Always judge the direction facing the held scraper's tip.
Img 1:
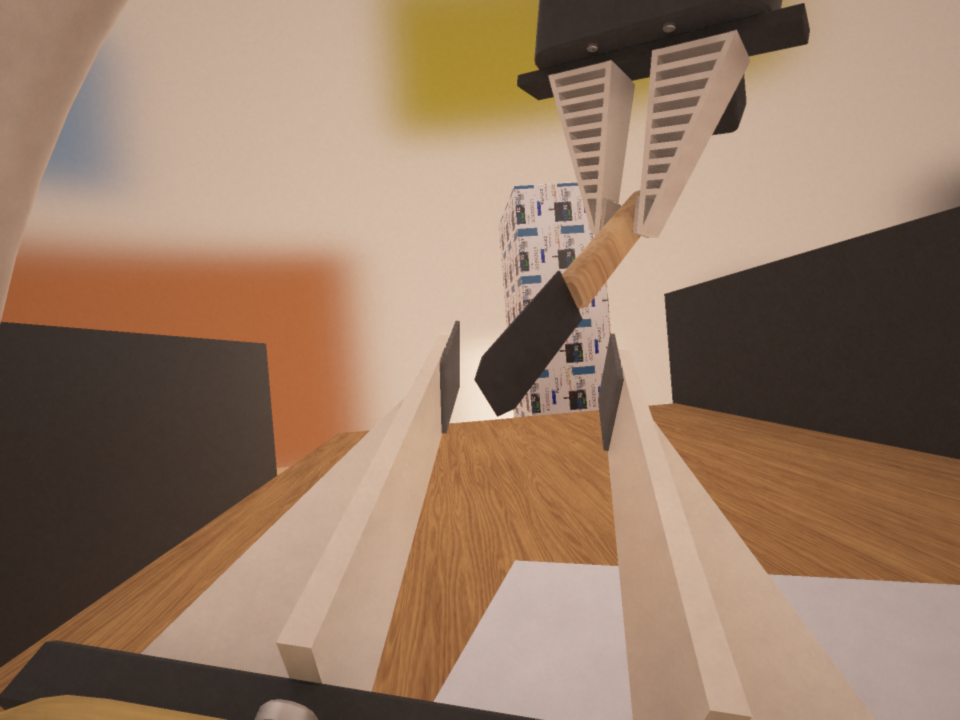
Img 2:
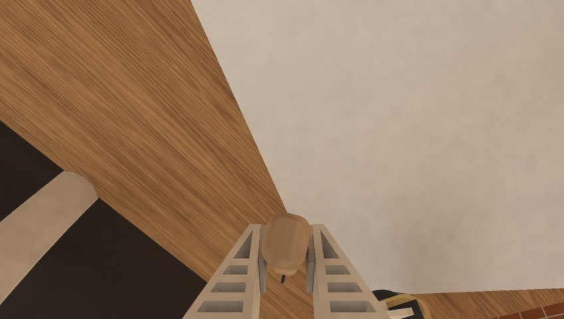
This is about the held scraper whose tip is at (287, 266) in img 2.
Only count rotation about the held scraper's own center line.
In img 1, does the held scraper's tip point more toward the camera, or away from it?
Toward
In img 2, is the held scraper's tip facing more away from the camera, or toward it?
Away
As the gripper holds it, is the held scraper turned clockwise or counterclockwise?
Counterclockwise
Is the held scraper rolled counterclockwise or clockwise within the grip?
Counterclockwise
